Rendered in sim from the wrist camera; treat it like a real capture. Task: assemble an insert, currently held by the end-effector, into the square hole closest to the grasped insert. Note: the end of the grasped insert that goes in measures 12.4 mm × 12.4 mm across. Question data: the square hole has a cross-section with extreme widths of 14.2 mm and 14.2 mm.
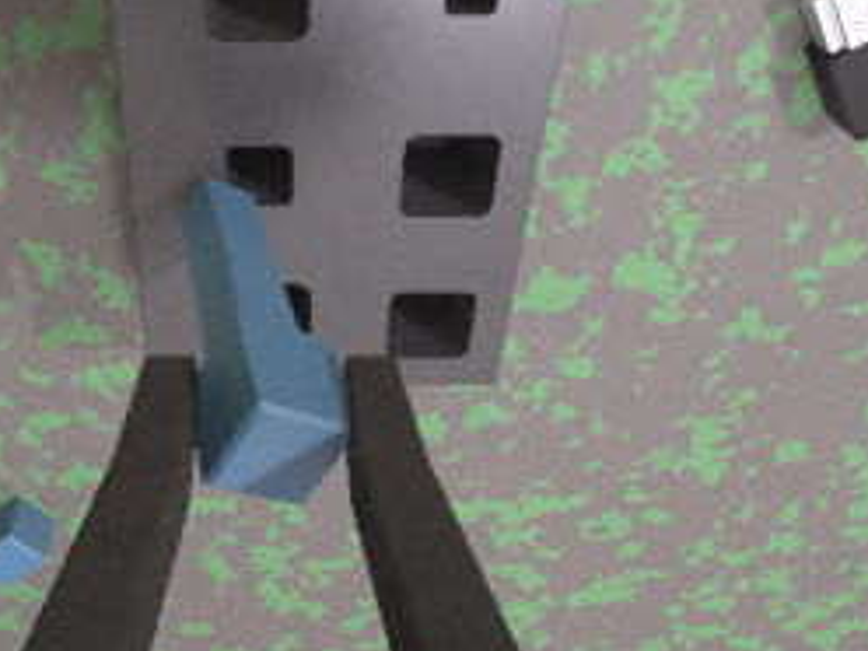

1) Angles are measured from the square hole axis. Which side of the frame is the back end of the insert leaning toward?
Right

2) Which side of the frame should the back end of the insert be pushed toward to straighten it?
Left

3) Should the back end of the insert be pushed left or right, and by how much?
Left, 10°

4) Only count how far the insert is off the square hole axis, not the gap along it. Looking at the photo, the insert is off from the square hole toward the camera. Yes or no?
No

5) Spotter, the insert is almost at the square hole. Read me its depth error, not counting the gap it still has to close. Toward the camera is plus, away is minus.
-7.0 mm

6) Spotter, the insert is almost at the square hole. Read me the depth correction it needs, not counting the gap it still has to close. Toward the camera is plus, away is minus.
+7.0 mm

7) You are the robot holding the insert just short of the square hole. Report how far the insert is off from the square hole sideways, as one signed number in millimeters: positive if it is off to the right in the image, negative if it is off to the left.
-8.3 mm

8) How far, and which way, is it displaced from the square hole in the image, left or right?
8.3 mm left

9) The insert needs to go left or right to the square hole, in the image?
Right

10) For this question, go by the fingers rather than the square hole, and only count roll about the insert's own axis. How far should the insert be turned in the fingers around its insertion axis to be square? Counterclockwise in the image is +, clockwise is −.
29°

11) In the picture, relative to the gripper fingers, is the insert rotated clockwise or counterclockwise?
It's rotated clockwise.

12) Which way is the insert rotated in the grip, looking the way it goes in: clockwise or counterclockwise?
clockwise

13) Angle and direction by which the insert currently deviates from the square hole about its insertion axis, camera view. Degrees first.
29° clockwise

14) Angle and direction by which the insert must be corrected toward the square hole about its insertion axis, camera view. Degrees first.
29° counterclockwise

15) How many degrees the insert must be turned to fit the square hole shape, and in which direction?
29° counterclockwise
